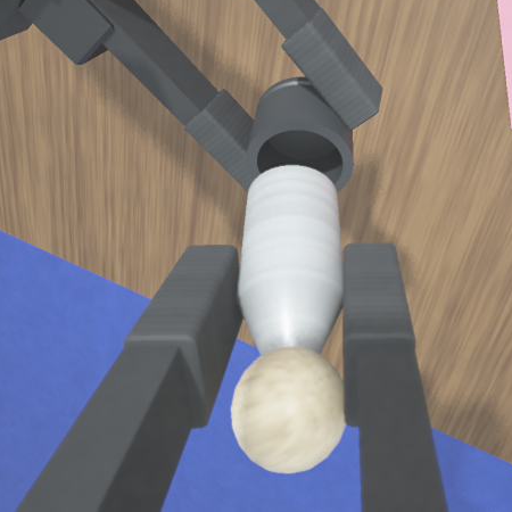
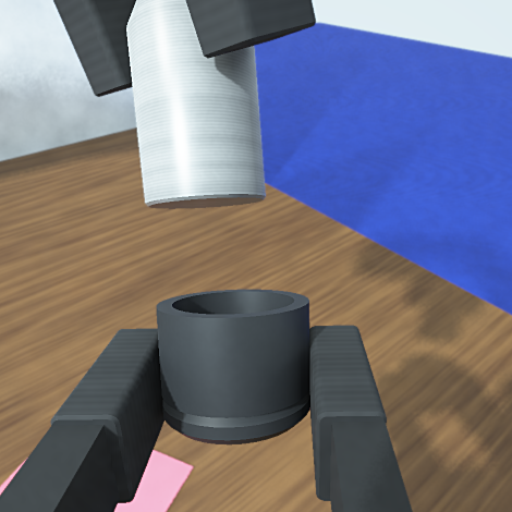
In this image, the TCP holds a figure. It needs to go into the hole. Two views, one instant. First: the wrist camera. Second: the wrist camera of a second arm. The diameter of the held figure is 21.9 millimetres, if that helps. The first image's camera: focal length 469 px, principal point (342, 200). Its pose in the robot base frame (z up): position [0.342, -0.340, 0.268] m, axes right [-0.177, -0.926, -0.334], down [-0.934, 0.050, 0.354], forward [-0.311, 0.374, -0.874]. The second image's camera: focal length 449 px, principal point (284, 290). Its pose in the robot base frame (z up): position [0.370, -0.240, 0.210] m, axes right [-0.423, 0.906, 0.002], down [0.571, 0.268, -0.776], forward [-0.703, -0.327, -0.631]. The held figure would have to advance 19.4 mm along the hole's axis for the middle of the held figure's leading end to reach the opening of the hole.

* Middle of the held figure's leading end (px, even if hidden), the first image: (293, 197)
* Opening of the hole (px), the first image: (300, 164)
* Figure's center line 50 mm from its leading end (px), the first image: (290, 401)
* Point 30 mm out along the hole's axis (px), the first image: (292, 246)
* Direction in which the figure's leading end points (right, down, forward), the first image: [-0.07, -0.70, 0.71]
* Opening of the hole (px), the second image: (234, 301)
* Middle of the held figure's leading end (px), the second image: (207, 203)
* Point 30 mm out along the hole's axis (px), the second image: (228, 147)
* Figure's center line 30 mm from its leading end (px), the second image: (191, 32)
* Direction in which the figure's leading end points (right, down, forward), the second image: [0.07, 0.99, 0.12]
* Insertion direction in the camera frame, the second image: [0.02, 0.99, 0.16]
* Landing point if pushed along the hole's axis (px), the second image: (211, 306)
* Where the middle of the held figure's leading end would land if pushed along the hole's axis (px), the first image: (298, 148)
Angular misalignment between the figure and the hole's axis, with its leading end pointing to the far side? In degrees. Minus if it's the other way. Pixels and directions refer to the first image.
1
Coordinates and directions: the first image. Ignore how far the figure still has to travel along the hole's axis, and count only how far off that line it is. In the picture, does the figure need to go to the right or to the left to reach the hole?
It needs to go to the right.
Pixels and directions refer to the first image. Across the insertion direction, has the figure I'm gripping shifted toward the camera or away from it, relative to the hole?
It has shifted toward the camera.
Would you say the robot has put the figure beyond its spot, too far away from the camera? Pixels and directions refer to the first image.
No
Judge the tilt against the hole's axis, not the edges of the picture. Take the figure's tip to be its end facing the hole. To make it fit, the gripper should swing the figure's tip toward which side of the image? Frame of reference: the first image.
Right
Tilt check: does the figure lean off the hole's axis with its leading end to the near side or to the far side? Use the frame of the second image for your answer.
Near side
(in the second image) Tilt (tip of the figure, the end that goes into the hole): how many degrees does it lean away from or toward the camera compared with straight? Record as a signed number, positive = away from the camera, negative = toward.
-3°
